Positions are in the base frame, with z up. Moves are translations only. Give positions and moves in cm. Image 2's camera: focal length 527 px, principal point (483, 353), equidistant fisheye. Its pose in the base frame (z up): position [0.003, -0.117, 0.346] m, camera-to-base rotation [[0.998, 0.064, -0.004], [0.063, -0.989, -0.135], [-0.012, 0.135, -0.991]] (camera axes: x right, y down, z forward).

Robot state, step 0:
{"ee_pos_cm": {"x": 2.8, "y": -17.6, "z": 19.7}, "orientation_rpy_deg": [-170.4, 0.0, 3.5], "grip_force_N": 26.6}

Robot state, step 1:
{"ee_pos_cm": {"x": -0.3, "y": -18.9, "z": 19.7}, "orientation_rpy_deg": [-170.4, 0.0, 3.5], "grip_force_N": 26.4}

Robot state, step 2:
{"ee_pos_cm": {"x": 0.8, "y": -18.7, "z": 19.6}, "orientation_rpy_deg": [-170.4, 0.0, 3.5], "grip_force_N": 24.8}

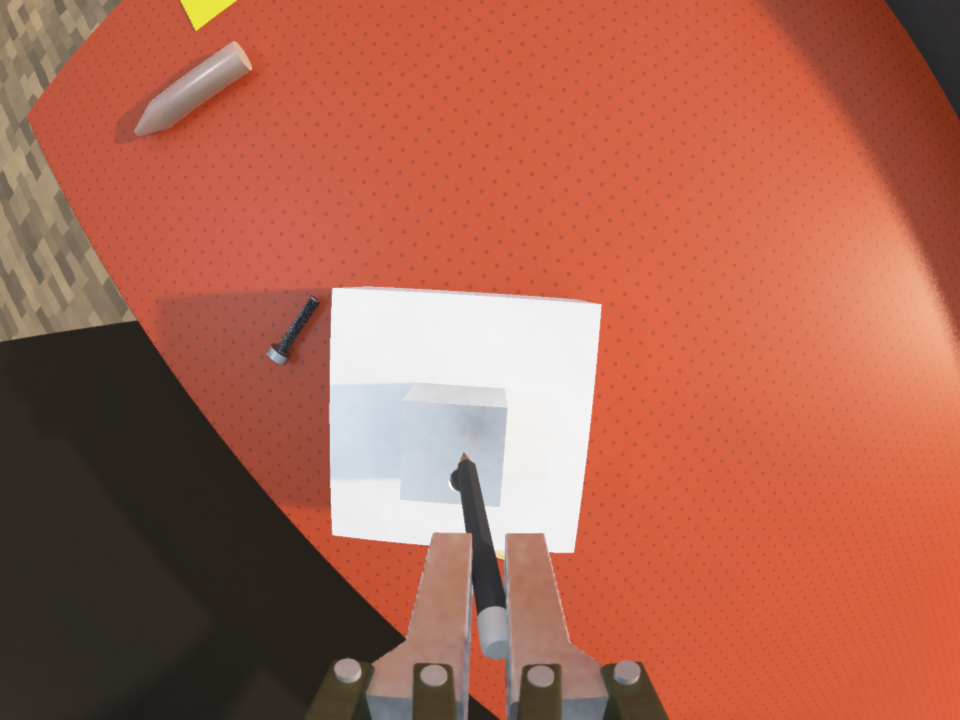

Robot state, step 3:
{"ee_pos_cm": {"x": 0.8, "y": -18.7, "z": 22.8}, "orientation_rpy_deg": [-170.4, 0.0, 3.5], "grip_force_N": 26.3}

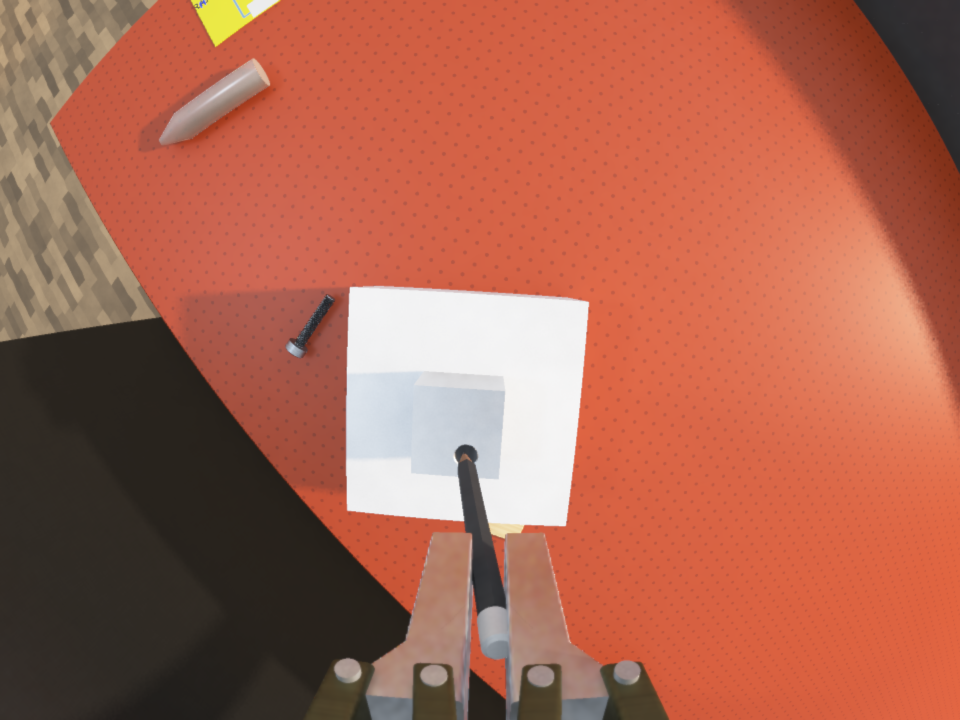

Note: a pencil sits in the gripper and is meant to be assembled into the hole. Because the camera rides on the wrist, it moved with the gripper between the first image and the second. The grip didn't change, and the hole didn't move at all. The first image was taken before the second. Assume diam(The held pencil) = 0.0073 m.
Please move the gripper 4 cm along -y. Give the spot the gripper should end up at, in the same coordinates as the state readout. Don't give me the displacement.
{"x": 0.8, "y": -22.7, "z": 22.8}
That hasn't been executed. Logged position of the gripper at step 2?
{"x": 0.8, "y": -18.7, "z": 19.6}
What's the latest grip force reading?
26.3 N
